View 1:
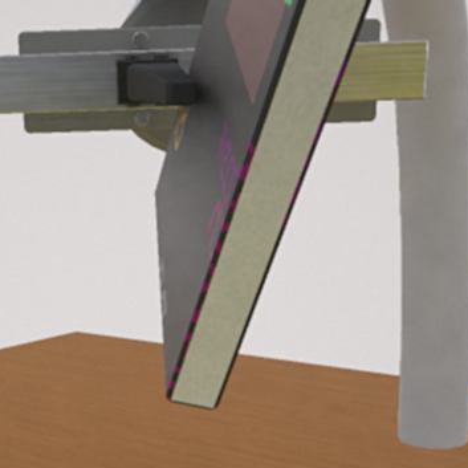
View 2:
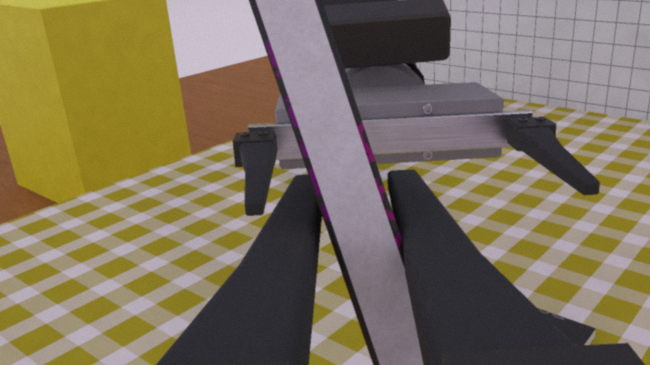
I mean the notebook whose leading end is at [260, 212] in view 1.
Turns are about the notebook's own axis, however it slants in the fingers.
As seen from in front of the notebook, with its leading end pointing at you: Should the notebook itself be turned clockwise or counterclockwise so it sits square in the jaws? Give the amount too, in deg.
Counterclockwise, 16 degrees
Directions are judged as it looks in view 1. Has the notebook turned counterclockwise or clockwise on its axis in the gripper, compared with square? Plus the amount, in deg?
Clockwise, 16 degrees
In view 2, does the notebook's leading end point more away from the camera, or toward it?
Away
